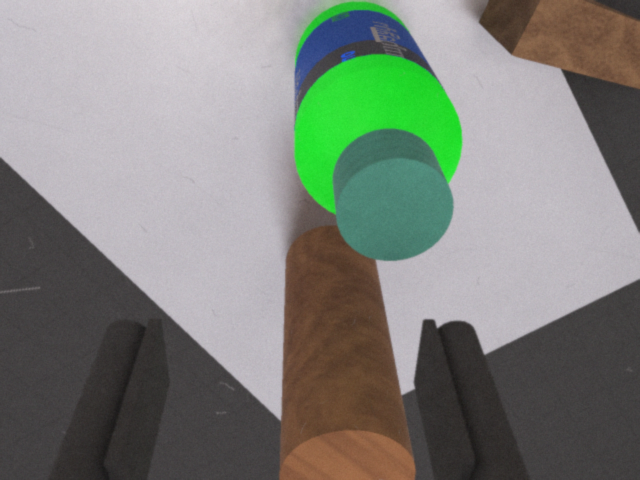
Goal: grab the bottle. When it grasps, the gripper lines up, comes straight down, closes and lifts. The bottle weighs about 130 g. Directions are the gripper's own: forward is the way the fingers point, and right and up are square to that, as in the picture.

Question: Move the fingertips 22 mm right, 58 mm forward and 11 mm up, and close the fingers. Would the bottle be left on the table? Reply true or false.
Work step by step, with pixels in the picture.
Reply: Open fingertips: (285, 168) and (469, 170)
Their height above the table: 98 mm
Way in: clear.
The fingers overlap it by 21 mm from their tips.
Width at the pads: 29 mm
Once gripped, the pads press on it about 15° from head-on.
Weight: about 130 g
Center of mass: (367, 110), 1 mm horizontally from the middle of where it's gripped
The pads can hold that.
Answer: false

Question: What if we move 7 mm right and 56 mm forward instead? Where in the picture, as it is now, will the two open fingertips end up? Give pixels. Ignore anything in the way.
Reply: (230, 209) and (411, 211)

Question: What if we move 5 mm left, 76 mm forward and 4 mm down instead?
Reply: (196, 187) and (359, 189)

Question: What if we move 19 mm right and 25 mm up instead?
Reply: (263, 240) and (541, 242)

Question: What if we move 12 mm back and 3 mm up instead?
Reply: (152, 383) and (430, 383)

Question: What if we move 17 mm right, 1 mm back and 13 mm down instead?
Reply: (257, 400) and (494, 399)

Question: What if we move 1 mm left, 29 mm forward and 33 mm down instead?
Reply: (195, 369) and (382, 368)
